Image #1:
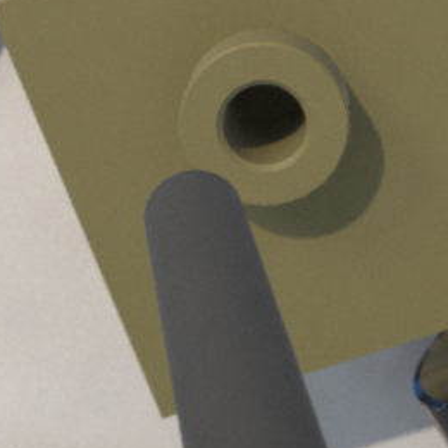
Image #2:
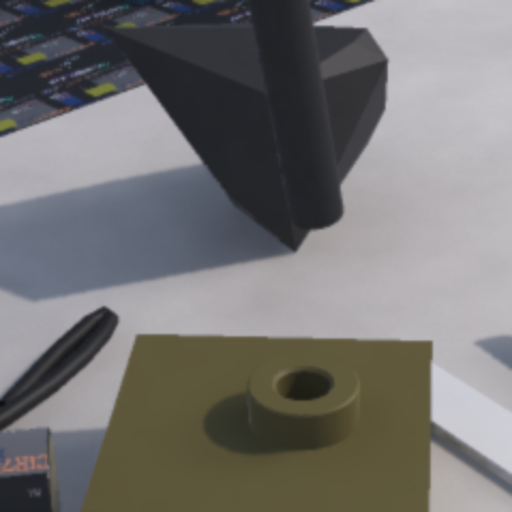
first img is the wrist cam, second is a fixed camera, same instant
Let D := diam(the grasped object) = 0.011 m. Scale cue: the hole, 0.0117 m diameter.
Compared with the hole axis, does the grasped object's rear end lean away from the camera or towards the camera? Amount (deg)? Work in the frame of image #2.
Towards, 9°
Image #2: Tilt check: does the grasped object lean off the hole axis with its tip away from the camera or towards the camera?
Away
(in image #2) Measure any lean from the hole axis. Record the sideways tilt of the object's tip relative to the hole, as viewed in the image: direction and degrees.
Right, 8°
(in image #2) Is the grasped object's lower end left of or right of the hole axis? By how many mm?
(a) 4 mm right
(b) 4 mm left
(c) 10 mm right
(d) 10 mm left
a
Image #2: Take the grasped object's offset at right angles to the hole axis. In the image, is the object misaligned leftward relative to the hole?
No
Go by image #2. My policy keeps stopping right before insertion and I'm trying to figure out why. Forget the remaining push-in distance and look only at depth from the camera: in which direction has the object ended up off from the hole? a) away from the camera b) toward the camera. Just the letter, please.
a
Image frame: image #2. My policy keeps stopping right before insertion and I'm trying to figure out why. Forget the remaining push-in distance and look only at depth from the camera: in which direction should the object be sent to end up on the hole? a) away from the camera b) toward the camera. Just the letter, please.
b
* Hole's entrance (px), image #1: (264, 126)
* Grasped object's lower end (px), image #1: (193, 216)
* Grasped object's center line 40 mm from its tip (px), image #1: (244, 411)
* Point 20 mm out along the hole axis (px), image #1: (256, 174)
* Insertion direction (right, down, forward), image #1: [0.01, -0.26, 0.97]
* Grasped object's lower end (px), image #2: (317, 213)
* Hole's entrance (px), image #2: (303, 383)
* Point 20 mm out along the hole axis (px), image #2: (301, 301)
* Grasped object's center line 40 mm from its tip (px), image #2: (285, 40)
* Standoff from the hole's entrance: 38 mm
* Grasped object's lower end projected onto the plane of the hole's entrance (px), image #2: (319, 369)
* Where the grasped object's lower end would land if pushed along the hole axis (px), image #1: (220, 118)
